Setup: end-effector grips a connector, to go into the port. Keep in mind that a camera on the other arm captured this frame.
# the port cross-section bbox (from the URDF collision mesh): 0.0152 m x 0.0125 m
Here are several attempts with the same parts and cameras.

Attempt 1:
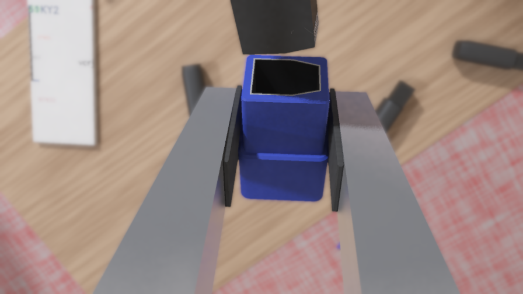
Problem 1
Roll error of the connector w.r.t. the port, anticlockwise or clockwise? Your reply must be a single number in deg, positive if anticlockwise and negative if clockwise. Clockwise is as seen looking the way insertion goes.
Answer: -7

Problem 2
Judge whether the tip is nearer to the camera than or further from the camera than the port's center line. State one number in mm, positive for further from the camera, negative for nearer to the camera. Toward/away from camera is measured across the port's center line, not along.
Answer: -1.4
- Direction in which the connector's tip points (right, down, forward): [0.16, 0.68, 0.72]
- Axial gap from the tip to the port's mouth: 11.9 mm

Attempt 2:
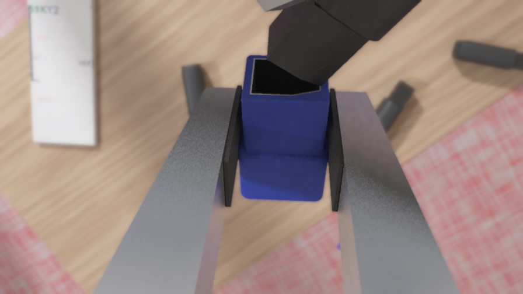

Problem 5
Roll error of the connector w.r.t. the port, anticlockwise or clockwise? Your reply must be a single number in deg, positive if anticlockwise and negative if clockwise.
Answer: 0

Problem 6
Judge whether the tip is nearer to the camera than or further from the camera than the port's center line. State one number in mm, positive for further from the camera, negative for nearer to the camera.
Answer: 0.0
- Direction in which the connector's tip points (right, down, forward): [-0.56, 0.54, 0.62]
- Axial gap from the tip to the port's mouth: 5.1 mm

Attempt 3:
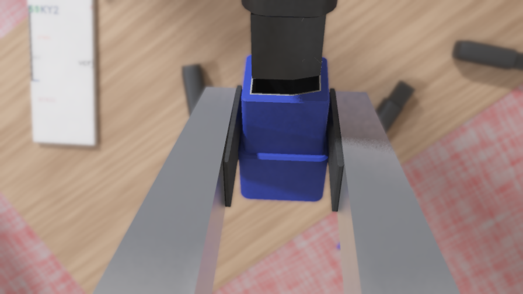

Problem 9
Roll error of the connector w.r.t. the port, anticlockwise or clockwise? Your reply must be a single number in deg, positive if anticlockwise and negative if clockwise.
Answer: 0

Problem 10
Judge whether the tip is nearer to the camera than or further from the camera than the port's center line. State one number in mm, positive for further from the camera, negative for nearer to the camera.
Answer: 0.0
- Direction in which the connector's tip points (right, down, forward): [0.01, 0.68, 0.73]
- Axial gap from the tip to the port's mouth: 4.0 mm

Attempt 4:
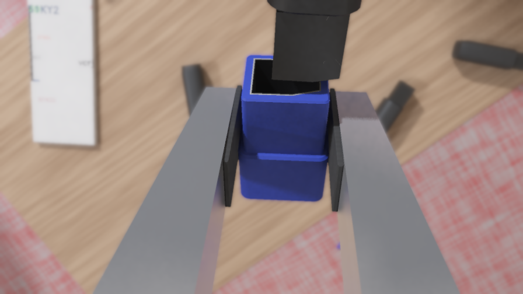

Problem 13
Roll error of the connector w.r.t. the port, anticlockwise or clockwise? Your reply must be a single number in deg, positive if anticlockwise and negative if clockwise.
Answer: 0
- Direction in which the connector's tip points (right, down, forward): [-0.03, 0.75, 0.67]
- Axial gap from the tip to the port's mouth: 2.9 mm

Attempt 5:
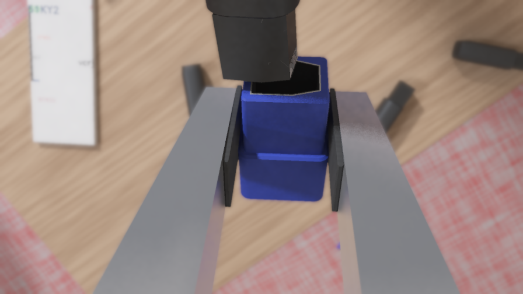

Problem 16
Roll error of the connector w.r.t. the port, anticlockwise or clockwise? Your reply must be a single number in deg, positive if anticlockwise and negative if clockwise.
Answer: -11

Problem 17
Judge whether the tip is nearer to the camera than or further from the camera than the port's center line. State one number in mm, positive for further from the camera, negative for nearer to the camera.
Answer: 0.0
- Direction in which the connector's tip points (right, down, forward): [0.09, 0.72, 0.69]
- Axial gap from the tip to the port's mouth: 2.8 mm

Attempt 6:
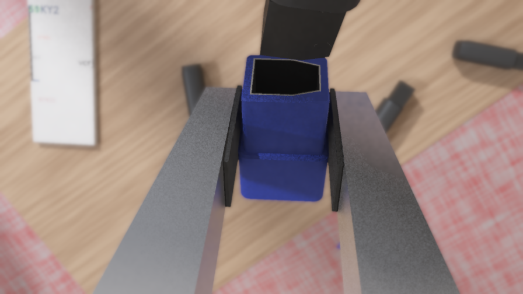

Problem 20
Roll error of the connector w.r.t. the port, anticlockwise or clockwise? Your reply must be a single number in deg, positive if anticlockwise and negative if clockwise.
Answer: 0

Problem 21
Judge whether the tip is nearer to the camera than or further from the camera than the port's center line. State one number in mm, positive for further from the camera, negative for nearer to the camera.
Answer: 0.6
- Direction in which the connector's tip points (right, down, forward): [-0.11, 0.45, 0.88]
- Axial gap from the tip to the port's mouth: 10.5 mm

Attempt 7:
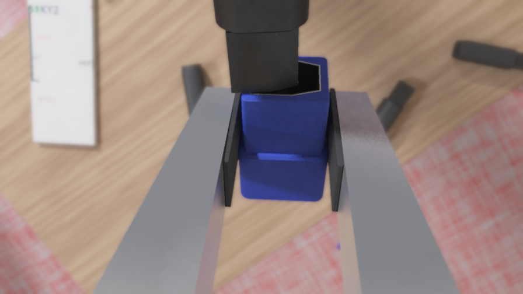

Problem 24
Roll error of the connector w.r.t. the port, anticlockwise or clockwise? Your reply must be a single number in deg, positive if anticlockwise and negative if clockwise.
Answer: 5
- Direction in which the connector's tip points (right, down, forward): [0.04, 0.68, 0.73]
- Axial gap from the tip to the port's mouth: 0.4 mm
